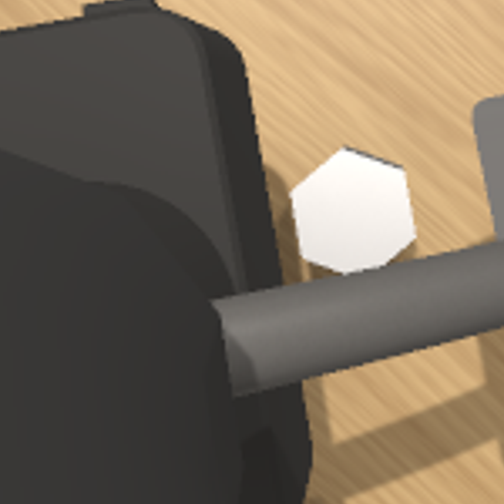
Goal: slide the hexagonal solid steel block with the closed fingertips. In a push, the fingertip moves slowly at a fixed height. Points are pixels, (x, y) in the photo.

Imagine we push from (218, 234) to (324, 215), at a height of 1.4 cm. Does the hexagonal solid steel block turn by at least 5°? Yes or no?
No

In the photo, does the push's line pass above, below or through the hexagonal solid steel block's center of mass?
Through it

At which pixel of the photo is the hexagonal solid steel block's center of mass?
(354, 210)
